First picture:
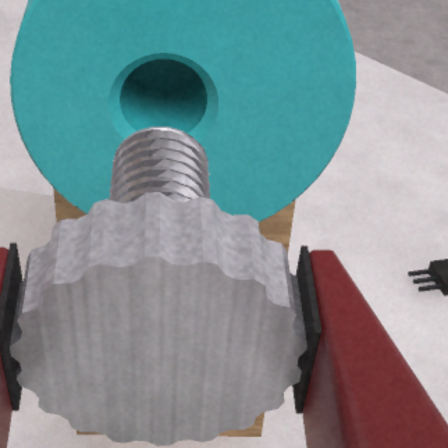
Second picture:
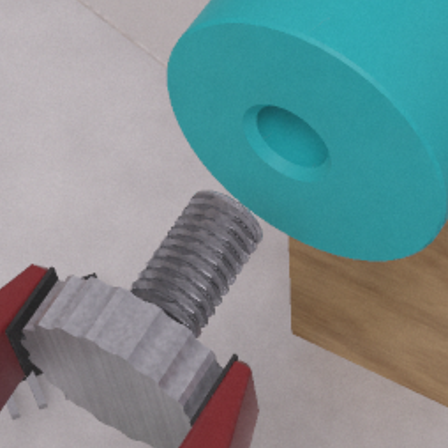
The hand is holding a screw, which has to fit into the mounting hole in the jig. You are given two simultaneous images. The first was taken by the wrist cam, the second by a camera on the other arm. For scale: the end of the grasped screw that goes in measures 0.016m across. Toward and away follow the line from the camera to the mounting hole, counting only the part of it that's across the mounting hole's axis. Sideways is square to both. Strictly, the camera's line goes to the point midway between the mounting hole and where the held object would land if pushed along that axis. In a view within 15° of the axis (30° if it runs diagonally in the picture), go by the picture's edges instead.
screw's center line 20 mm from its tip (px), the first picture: (159, 247)

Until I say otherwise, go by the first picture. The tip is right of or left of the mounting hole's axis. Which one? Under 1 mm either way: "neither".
neither
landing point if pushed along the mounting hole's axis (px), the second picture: (284, 140)
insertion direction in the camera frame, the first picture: [0.01, -0.69, 0.73]
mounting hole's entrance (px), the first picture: (163, 106)
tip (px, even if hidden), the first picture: (160, 164)

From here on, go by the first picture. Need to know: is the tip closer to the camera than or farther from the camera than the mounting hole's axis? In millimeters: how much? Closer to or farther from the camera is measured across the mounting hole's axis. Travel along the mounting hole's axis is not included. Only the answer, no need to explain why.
0.7 mm closer
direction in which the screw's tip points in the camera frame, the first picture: [0.01, -0.75, 0.66]
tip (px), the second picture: (229, 215)

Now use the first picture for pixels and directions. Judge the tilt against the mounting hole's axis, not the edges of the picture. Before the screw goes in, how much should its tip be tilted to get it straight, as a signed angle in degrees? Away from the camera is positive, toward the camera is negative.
+5°

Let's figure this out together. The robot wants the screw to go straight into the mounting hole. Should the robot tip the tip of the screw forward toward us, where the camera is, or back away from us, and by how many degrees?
Back away from us, 5 degrees.
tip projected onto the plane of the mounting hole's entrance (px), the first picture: (160, 102)
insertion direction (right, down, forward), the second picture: [0.48, -0.75, 0.45]
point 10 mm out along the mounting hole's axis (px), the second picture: (260, 179)
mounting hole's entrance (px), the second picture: (286, 143)

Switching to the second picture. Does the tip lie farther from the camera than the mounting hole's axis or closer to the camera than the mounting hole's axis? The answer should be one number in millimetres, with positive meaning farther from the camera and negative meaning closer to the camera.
-0.5

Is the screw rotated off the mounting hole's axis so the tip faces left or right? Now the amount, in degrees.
2° left

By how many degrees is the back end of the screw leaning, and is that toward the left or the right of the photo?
2°, toward the right.
